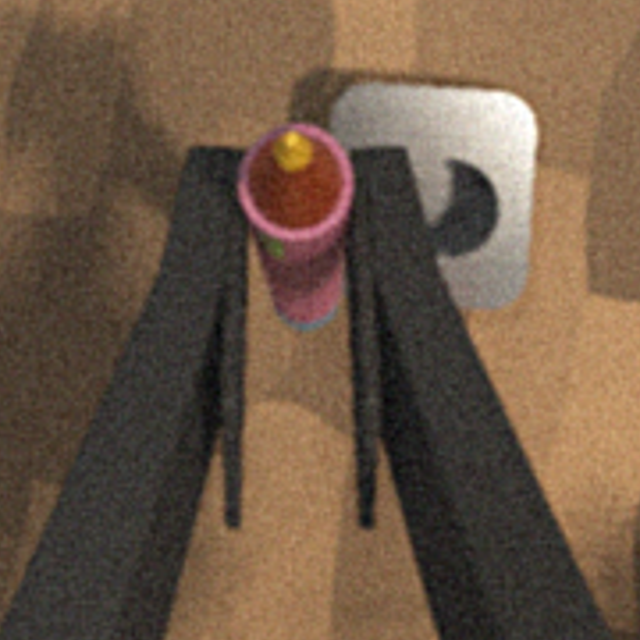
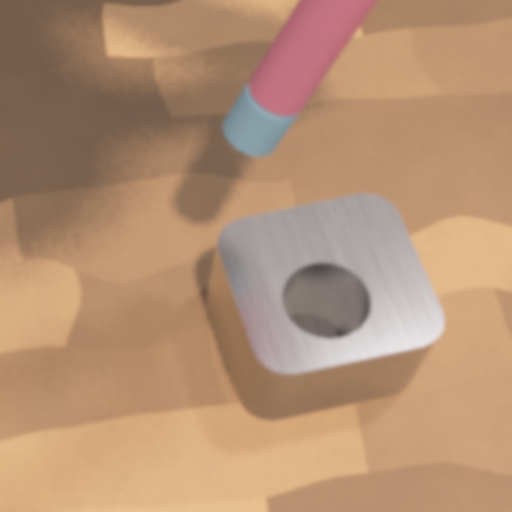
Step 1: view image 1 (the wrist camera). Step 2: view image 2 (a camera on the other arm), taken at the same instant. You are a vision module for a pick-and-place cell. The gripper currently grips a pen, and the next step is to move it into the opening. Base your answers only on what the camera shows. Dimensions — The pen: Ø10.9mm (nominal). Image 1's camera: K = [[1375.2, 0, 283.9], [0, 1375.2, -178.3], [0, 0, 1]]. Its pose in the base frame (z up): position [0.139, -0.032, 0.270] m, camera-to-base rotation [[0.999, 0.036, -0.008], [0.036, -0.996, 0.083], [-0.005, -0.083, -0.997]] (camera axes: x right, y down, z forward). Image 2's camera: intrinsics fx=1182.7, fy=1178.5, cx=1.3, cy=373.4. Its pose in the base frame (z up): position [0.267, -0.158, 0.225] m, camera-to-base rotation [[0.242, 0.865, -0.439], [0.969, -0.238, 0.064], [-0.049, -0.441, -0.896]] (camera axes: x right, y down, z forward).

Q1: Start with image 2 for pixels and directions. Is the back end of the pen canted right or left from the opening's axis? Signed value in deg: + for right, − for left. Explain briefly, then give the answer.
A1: Leading end at [247, 138]
20 mm back along its center line: [299, 59]
If it were straight, that would be at [263, 66]
The difference has a component of 31.7 px right
At about 5.88 px/mm, that's 31.7 / 5.88 = 5.4 mm
Its back end leans asin(5.4 / 20) = 16° that way, so its leading end points left
Answer: +16

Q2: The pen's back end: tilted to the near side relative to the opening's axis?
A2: no

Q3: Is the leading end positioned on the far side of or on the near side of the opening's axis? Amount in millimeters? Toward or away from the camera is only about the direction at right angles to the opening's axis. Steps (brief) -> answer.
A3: Image 2: leading end at [247, 138], opening at [326, 300]
Image 1: leading end at [305, 294], opening at [451, 207]
Let g be the gap along the axis, d the offset away from image 2's camera, and s the offset to the right in image 2
s ≈ -22.9 mm
In image 2 it looks 23.3 mm out along the axis: 0.53 g + 0.85 d + 0.08 s = 23.3
In image 1 it looks -0.3 mm out along the axis: 0.22 g - 0.9 d - 0.39 s = -0.3
Solving: g = 22.2 mm, d = 15.7 mm
Answer: far side, 15.7 mm

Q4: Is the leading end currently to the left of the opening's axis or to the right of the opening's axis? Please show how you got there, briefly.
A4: Leading end at [247, 138], opening at [326, 300]
Gap along the axis ≈ 22.4 mm
Pushed straight in, it lands at [232, 205]
Its miss has a component of 117.5 px left
Scale that way ≈ 5.12 px/mm
Offset = 117.5 / 5.12 = 22.9 mm
Answer: left

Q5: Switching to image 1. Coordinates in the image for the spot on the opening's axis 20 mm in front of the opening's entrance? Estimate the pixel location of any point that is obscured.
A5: [466, 232]

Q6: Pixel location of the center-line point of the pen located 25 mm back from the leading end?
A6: [303, 275]

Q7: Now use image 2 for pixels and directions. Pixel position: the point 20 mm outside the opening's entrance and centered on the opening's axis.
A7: [348, 244]

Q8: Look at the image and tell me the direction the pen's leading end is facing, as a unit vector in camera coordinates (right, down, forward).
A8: [-0.28, 0.52, 0.81]

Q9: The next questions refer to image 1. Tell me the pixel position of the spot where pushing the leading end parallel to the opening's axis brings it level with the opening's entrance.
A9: [303, 262]

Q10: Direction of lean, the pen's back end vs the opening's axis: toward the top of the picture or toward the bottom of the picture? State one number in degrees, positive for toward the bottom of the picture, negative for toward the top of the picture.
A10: -20

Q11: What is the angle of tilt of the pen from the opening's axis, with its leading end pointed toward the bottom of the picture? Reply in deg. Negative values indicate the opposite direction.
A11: +20

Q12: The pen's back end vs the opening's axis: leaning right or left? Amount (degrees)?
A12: left, 1°

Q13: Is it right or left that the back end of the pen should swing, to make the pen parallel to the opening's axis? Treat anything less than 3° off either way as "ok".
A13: ok
